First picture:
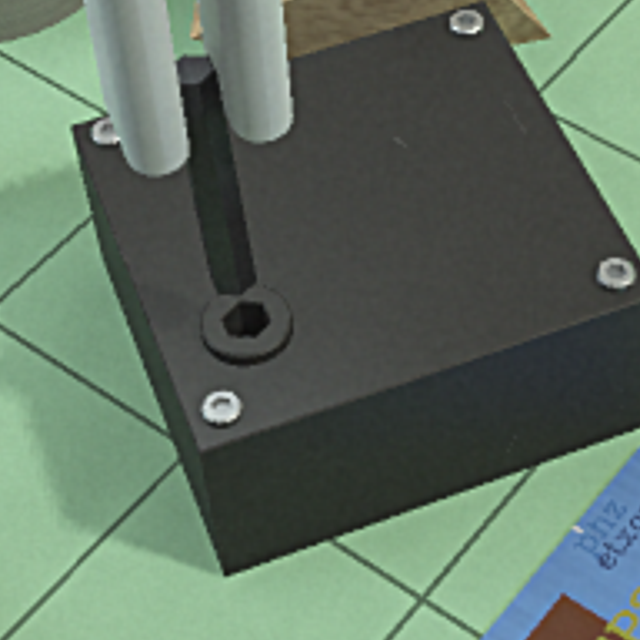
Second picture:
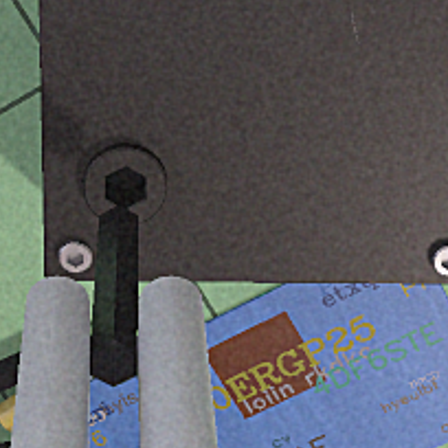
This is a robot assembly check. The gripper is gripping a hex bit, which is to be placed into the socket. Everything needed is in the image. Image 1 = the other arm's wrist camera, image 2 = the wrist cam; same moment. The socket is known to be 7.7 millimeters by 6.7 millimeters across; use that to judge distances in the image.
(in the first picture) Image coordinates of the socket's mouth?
(246,319)

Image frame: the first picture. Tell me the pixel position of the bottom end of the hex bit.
(234,281)

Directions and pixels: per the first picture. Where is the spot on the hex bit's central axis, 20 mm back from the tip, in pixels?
(215,191)

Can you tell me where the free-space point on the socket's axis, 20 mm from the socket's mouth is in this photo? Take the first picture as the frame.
(232,234)

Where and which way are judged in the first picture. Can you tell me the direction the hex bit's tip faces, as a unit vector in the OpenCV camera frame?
[0.05, 0.66, 0.75]

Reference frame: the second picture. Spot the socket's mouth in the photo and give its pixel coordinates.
(125,188)

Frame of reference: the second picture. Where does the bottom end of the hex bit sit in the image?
(118,224)

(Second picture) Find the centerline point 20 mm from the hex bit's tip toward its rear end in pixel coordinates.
(116,280)

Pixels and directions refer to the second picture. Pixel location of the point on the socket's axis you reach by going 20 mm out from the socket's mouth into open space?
(126,240)

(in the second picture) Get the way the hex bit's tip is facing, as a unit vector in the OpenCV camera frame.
[0.02, -0.48, 0.88]

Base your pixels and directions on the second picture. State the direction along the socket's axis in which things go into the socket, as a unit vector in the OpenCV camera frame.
[0.00, -0.49, 0.87]

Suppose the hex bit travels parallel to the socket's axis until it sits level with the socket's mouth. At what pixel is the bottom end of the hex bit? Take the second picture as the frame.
(118,195)

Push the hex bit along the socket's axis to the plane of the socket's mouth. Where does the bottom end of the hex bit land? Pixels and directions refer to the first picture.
(242,327)

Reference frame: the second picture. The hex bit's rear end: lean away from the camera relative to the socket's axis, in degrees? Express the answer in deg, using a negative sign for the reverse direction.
-1

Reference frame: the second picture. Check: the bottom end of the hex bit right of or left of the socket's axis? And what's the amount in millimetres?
1.1 mm left

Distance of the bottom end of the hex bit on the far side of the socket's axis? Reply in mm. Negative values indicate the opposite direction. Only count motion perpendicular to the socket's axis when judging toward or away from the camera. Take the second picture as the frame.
1.3

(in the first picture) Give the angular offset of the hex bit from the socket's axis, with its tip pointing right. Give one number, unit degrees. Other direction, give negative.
1
